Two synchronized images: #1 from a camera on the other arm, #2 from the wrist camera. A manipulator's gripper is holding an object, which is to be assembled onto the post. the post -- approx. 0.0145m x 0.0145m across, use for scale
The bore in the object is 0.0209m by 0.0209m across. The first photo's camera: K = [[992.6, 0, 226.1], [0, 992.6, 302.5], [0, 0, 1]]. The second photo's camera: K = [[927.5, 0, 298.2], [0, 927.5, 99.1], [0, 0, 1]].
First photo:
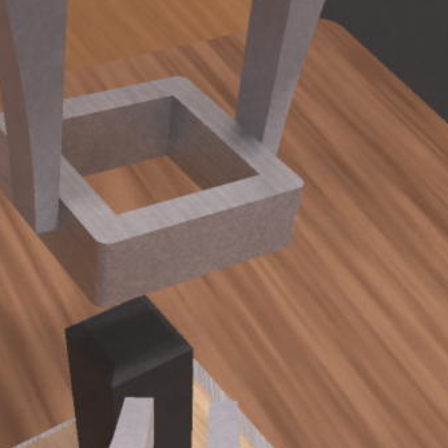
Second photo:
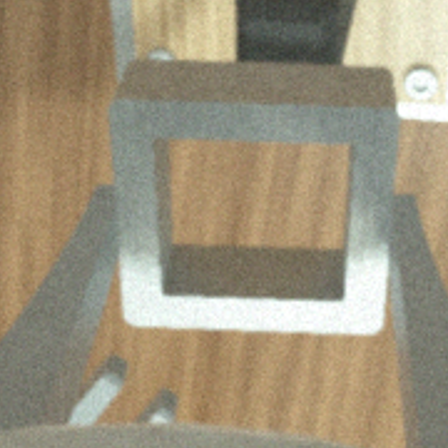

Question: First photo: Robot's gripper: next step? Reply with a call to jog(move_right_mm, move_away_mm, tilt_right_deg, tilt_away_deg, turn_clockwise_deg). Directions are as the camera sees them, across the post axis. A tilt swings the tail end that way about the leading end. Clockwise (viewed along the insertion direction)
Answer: jog(-2.6, 2.6, -6, -3, -1)
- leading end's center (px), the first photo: (141, 212)
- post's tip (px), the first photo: (128, 329)
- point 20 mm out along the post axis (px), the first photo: (122, 231)
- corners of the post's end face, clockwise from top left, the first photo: (81, 322), (139, 296), (175, 336), (115, 365)
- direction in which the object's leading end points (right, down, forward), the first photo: [-0.13, 0.75, 0.65]
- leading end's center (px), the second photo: (258, 174)
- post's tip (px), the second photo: (283, 56)
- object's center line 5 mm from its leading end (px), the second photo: (256, 198)
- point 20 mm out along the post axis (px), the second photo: (258, 125)
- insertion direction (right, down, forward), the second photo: [0.14, -0.46, 0.88]
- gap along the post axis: 25 mm
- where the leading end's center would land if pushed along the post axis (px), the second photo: (290, 79)
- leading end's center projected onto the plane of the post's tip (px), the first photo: (145, 341)
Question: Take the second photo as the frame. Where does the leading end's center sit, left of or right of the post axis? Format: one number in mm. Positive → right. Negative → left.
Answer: 2
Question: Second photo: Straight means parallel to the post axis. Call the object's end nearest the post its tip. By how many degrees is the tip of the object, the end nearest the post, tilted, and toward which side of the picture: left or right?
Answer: 7° to the left
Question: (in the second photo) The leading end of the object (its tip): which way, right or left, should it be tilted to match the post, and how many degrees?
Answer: Right, 7°
